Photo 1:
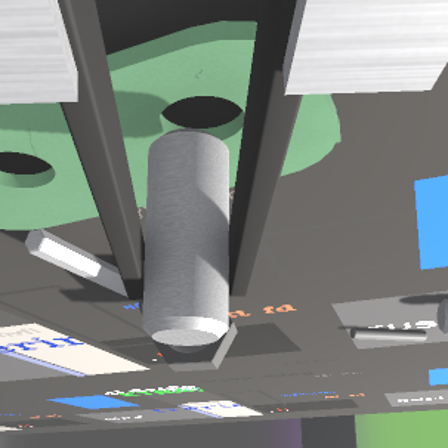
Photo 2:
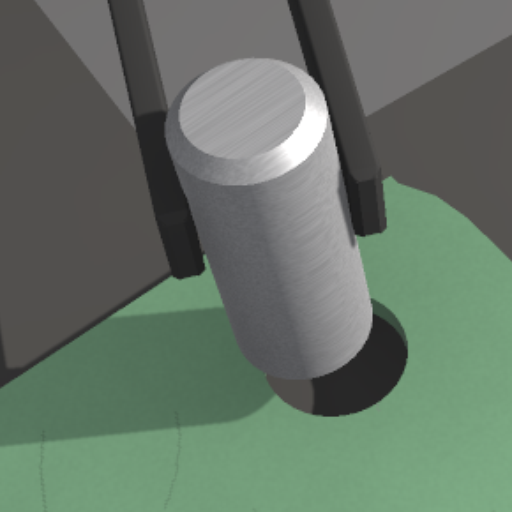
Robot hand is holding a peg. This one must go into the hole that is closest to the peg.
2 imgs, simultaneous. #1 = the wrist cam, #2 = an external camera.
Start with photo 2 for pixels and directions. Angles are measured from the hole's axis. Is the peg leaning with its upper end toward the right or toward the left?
Its upper end is leaning toward the left.

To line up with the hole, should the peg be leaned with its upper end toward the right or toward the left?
Its upper end should be leaned toward the right.

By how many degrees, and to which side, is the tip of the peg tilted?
2.3° to the right

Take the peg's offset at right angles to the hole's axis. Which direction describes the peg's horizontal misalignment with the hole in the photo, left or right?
Left

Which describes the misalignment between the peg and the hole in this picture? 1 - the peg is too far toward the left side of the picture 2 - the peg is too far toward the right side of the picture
1
